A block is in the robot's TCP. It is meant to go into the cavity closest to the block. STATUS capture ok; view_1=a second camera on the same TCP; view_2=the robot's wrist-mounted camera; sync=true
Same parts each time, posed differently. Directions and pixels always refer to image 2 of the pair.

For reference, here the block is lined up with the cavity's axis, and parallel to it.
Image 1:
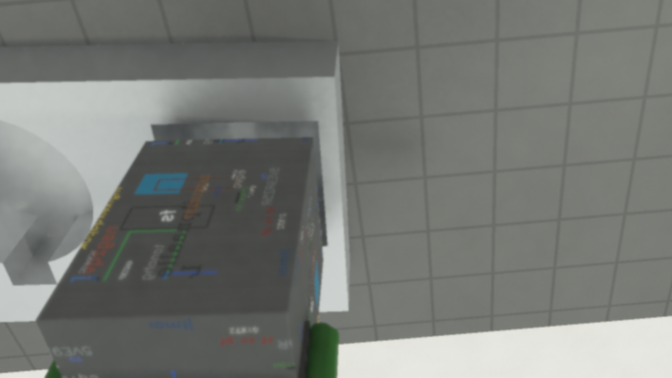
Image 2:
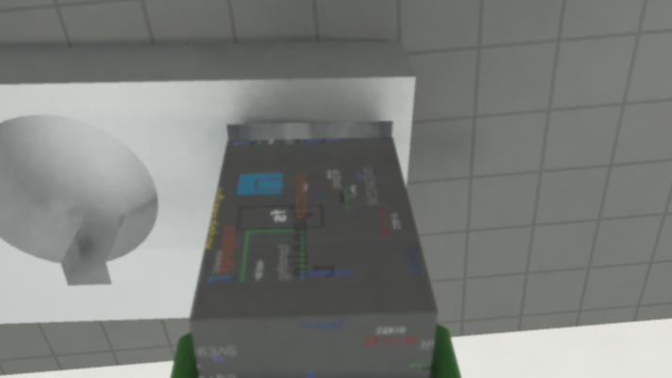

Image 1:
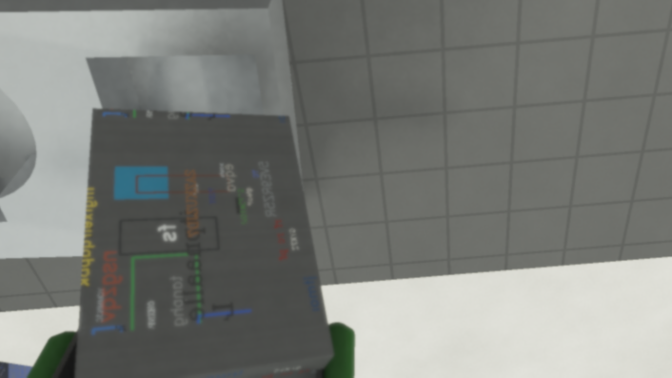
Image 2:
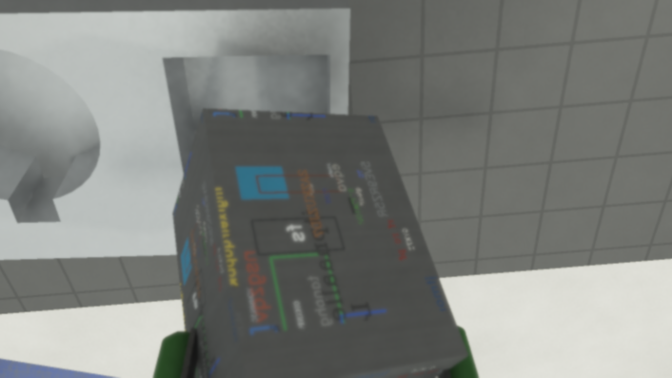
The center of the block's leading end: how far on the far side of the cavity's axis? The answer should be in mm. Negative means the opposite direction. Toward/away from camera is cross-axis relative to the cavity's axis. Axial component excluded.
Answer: -3.1

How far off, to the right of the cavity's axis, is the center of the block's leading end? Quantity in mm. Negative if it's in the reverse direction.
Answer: 6.2

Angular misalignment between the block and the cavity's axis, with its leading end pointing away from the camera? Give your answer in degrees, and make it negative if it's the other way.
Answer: -17.7

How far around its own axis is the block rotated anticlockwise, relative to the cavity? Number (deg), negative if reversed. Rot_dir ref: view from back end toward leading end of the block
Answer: -18.0
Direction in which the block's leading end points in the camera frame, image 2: [-0.24, -0.79, 0.57]
